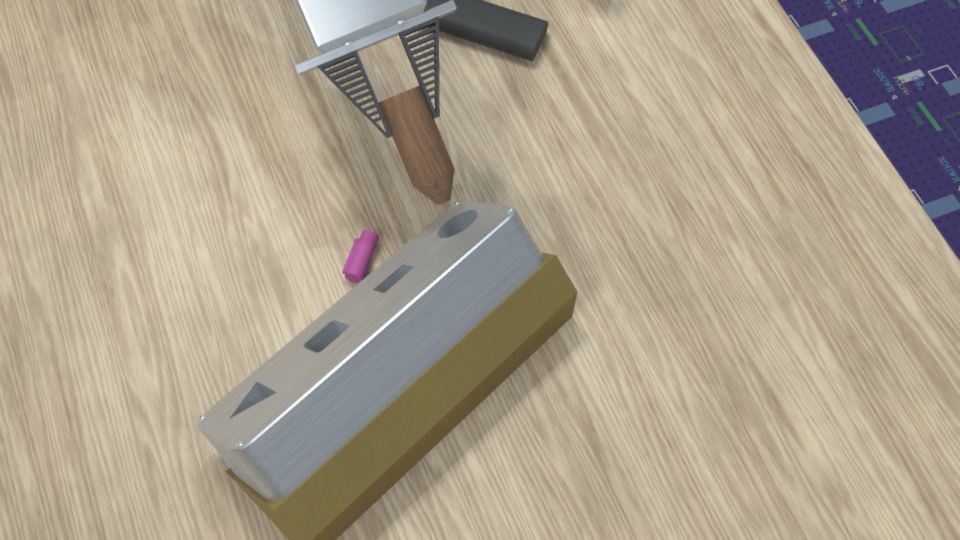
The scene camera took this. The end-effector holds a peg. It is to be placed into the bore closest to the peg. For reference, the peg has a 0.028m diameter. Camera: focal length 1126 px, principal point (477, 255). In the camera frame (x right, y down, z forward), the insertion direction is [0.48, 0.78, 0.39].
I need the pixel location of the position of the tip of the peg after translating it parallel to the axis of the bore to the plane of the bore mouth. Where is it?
(454, 219)
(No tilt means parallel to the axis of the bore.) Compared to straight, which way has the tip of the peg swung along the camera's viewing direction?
Toward the camera
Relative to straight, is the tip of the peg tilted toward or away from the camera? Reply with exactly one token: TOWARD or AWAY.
TOWARD
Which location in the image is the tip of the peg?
(444, 202)
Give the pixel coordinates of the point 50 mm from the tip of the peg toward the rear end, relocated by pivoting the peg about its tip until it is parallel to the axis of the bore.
(403, 135)
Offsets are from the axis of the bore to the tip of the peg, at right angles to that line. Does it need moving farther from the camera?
No.
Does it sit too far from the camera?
Yes.
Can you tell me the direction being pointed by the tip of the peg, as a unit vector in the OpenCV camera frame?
[0.38, 0.91, 0.15]
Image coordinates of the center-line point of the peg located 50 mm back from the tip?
(413, 127)
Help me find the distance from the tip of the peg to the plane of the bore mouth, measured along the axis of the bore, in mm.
13.1 mm
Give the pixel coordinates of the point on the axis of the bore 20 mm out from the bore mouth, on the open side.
(441, 197)
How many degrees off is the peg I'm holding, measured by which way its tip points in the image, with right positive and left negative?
-9.2°
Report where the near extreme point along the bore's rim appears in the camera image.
(462, 231)
